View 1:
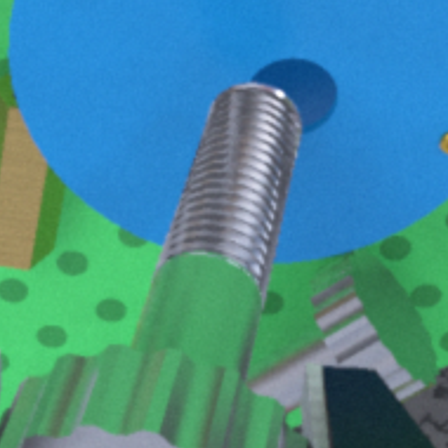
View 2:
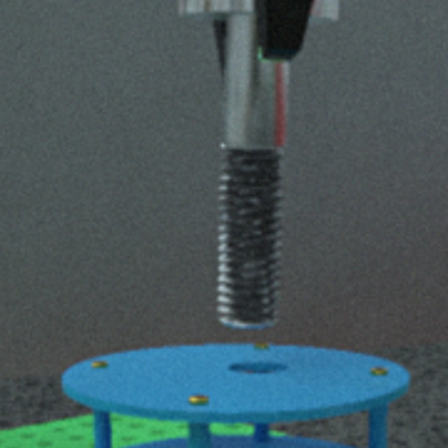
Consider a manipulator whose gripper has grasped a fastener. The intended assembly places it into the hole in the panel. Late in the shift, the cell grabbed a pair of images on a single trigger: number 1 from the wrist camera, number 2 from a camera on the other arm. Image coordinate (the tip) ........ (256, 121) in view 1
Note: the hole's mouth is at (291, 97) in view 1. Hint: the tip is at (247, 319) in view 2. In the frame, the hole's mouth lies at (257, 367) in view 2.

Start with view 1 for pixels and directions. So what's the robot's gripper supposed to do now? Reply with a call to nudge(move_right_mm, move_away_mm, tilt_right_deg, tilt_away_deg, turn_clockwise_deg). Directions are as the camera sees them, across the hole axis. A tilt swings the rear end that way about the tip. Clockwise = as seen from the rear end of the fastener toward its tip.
nudge(6.3, 5.0, 10, 2, 0)
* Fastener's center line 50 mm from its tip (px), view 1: (199, 322)
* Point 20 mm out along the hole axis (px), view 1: (298, 164)
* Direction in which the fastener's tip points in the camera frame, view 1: [0.16, -0.50, 0.85]
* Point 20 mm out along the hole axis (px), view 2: (257, 293)
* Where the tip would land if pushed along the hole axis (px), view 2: (248, 372)
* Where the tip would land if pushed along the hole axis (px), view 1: (253, 76)
